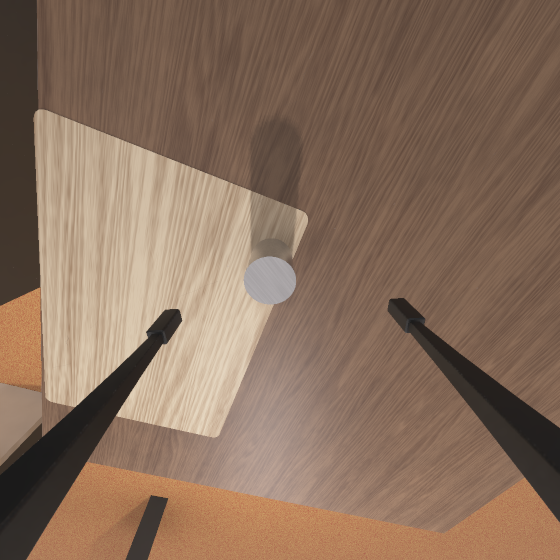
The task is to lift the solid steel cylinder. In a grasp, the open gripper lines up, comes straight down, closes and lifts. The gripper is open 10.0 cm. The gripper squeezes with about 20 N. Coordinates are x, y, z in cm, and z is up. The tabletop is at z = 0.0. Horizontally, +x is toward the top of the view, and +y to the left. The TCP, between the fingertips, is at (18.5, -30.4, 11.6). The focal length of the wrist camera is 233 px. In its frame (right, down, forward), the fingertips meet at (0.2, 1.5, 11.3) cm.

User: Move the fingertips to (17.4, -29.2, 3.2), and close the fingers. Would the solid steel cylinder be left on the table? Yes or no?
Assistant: No
